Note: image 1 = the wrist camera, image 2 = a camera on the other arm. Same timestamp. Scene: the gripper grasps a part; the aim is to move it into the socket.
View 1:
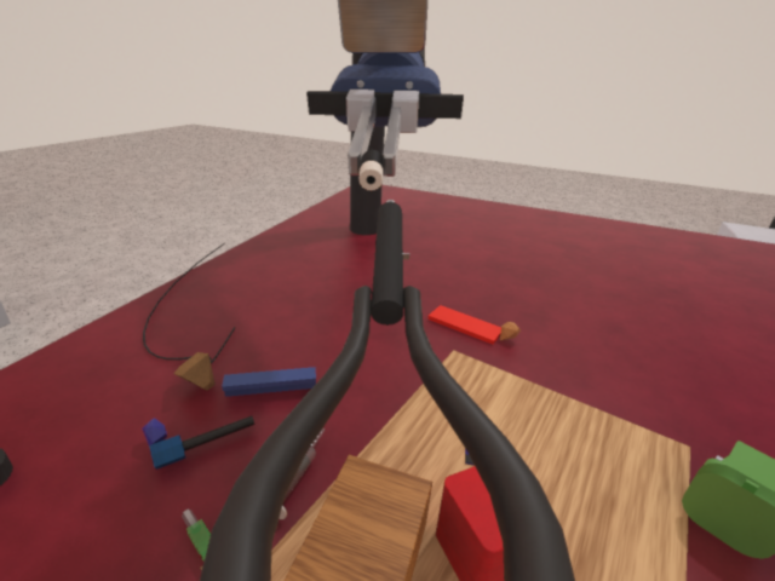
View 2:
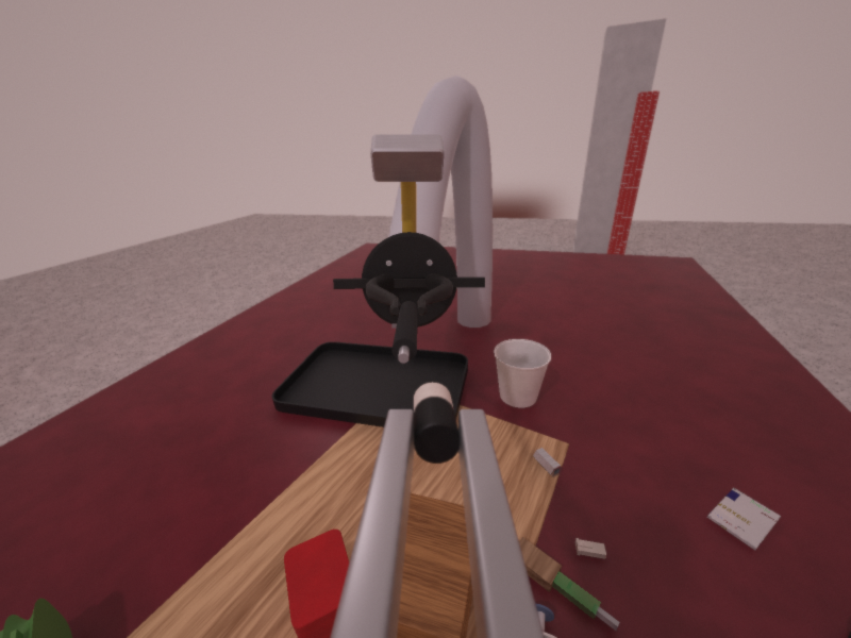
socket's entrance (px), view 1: [370, 180]
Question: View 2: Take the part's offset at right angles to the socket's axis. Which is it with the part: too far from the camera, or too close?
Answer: Too close to the camera, 2.9 mm.
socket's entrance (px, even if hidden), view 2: [432, 399]
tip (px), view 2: [403, 358]
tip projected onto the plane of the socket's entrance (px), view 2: [401, 391]
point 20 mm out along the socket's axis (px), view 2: [429, 373]
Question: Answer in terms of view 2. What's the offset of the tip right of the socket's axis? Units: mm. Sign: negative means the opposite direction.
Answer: -9.6
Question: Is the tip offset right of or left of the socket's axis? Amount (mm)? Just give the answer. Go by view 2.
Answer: left, 9.6 mm
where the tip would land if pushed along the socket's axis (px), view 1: [390, 174]
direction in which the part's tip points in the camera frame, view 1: [0.02, -0.62, 0.78]
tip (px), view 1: [390, 203]
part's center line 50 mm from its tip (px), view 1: [388, 269]
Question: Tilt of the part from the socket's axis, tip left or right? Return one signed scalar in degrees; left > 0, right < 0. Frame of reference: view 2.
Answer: 1
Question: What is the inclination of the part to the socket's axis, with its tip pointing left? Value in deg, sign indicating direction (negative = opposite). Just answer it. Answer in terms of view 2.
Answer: 1
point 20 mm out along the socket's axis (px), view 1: [369, 199]
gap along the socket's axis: 28.8 mm
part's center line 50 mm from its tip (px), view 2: [407, 320]
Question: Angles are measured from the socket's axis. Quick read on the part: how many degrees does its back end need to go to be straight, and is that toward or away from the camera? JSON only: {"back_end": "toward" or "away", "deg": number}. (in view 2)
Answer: {"back_end": "away", "deg": 2}
